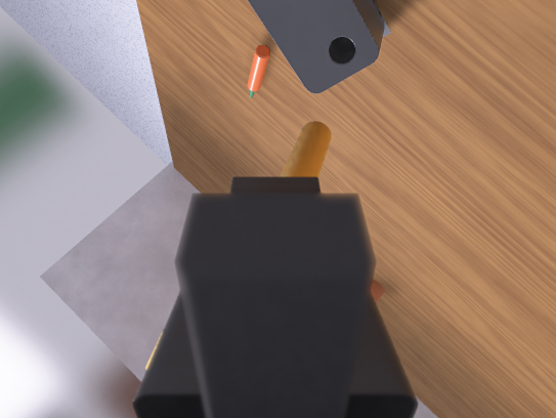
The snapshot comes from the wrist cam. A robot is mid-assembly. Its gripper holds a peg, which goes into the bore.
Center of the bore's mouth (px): (341, 50)
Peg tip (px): (316, 135)
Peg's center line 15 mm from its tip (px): (305, 160)
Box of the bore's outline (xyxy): [328, 37, 355, 64]
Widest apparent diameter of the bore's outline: 27 px
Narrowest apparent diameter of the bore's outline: 26 px
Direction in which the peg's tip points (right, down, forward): [0.26, -0.58, 0.77]
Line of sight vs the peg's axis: 30 degrees
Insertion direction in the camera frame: [0.26, -0.58, 0.77]
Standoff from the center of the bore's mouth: 81.3 mm
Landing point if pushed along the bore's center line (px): (349, 51)
